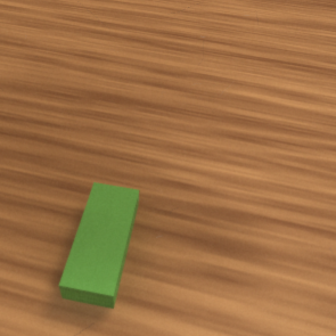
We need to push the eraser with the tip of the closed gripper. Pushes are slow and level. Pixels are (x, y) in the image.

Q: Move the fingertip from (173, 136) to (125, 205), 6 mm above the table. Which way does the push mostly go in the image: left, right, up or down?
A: down

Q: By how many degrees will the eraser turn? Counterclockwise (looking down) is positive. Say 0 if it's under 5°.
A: 0
